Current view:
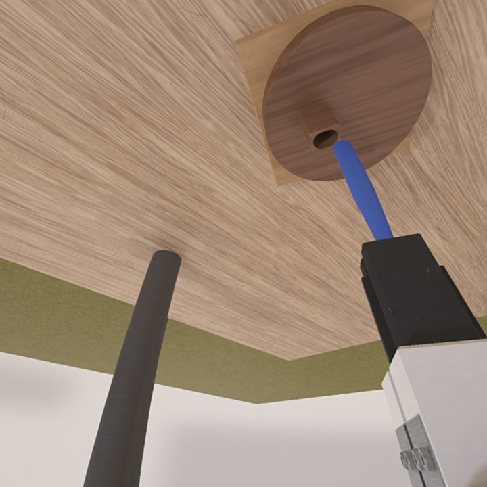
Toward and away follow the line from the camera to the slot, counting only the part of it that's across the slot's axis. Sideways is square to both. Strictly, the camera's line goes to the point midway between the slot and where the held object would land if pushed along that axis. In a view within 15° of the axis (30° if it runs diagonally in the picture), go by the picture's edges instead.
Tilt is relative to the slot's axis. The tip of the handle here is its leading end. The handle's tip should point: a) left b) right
a
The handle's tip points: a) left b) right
b
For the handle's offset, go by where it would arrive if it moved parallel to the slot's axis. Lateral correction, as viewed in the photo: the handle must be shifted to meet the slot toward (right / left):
Left
